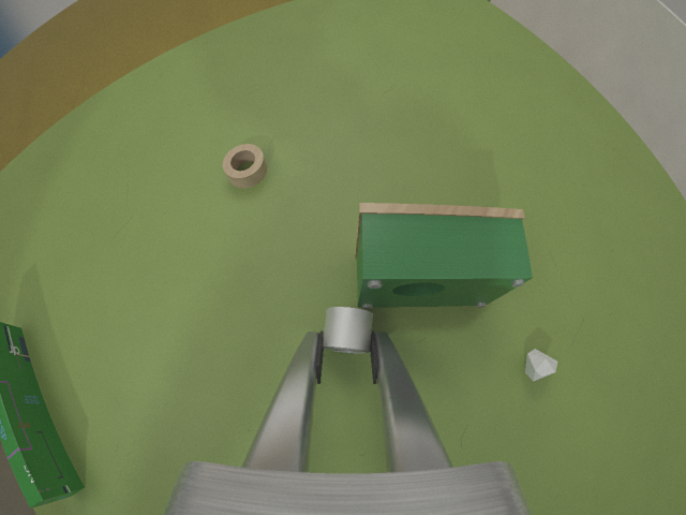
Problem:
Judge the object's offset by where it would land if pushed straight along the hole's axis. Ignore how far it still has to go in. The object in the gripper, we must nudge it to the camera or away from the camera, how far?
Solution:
To the camera, 22.9 mm.
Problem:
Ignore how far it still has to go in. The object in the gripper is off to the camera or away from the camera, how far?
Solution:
Away from the camera, 22.9 mm.
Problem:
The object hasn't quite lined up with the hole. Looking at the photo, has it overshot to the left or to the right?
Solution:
It has overshot to the left.
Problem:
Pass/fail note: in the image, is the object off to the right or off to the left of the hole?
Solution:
Off to the left
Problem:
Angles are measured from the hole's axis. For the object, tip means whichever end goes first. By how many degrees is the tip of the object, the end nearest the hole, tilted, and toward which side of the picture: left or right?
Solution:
6° to the right
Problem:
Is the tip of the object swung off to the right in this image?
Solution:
Yes.
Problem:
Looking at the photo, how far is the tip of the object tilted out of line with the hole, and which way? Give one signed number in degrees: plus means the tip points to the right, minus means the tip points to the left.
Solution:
6°
